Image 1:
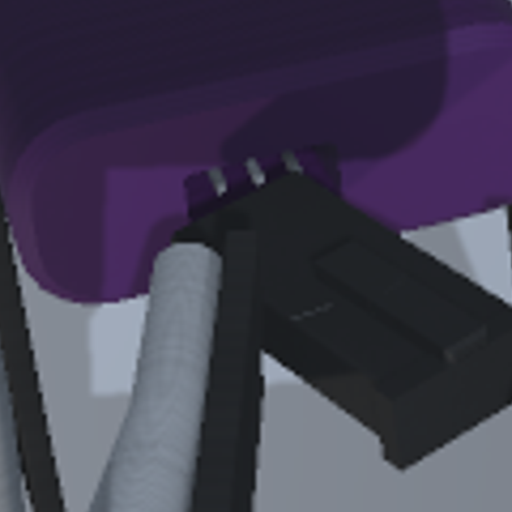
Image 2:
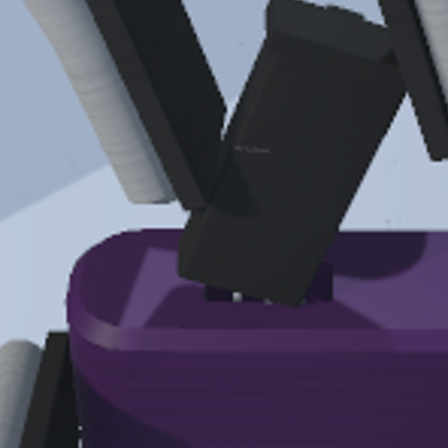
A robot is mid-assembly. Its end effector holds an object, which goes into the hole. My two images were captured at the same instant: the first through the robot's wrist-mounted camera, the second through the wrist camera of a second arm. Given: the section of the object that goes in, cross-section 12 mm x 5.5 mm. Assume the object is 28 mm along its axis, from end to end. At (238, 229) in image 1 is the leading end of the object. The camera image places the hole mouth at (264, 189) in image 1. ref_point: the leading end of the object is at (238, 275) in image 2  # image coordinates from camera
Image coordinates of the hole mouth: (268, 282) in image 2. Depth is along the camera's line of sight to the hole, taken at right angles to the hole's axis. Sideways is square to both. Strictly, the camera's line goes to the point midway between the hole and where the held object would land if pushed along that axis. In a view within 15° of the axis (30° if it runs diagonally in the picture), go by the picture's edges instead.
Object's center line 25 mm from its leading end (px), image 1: (446, 371)
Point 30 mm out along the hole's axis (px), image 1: (381, 412)
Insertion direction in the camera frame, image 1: [-0.30, -0.43, 0.85]
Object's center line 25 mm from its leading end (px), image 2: (337, 61)
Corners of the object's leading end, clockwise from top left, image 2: (177, 240), (296, 271), (299, 310), (175, 279)
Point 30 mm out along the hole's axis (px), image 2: (266, 6)
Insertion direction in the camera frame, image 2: [-0.01, 0.79, 0.62]
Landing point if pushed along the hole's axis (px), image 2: (238, 293)
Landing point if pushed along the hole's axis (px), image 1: (231, 215)
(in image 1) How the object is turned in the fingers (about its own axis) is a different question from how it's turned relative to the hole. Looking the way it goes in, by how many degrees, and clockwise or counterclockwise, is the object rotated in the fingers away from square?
It's rotated 9° counterclockwise away from square.
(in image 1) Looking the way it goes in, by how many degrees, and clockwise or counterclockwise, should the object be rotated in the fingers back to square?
It should be rotated 9° clockwise back to square.
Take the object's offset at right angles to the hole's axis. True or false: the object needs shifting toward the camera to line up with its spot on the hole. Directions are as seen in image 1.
True
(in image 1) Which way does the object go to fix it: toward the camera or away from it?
Toward the camera, 1 mm.
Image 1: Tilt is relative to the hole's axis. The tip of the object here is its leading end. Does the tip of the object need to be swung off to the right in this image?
Yes.
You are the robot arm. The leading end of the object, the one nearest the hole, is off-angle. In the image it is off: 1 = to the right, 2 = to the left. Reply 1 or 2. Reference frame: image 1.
2
